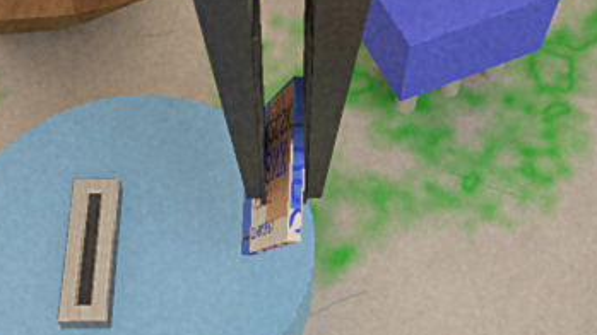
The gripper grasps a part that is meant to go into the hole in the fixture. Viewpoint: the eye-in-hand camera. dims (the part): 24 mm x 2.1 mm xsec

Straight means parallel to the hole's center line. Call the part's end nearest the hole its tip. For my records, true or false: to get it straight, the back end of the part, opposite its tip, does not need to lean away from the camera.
False
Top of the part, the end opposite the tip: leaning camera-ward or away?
Camera-ward
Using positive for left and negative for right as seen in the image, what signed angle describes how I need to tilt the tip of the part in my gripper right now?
-8°
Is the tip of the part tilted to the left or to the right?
The tip is tilted to the left.
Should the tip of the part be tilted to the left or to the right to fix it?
The tip should be tilted to the right.
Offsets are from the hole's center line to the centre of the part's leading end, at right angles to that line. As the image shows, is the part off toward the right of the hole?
Yes
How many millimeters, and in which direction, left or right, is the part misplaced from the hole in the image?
31 mm, right
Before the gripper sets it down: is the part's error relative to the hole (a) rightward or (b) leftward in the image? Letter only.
a
